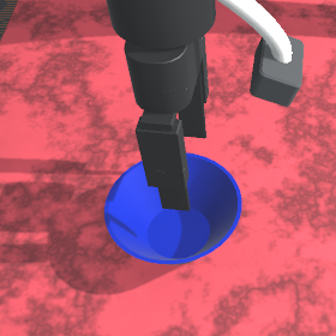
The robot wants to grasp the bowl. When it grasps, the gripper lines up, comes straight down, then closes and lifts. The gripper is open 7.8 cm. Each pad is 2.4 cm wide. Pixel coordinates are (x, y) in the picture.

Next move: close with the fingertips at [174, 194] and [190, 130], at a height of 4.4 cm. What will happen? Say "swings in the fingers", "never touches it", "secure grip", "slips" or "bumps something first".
swings in the fingers
